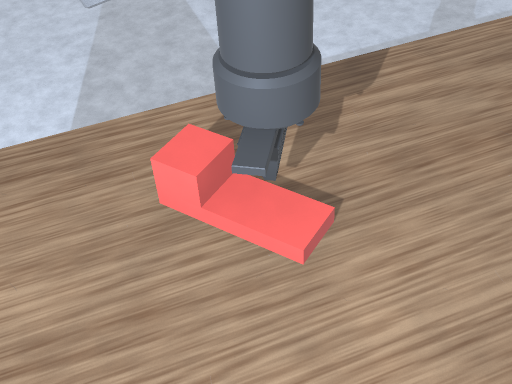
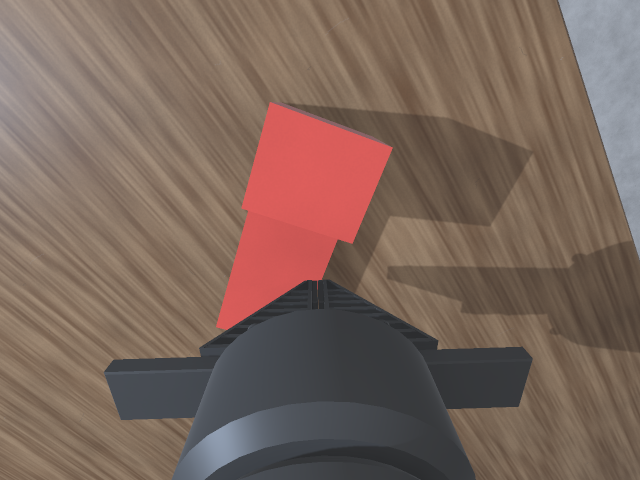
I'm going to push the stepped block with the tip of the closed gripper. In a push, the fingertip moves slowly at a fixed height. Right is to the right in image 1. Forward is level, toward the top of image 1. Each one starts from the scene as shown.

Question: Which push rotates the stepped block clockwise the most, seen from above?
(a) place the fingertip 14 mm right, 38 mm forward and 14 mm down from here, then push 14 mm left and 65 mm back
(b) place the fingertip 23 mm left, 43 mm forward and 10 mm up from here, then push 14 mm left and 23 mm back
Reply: (a)

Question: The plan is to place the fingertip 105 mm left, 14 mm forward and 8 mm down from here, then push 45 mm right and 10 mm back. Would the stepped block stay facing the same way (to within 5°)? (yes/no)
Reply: yes

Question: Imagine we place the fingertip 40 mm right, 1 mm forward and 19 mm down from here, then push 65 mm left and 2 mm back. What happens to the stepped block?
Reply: It slides, and turns clockwise by about 25° (seen from above).

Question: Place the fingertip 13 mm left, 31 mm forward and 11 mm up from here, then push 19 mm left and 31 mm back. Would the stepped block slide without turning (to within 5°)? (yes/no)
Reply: yes

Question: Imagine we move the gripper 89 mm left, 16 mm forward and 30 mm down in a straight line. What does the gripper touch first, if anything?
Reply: The stepped block
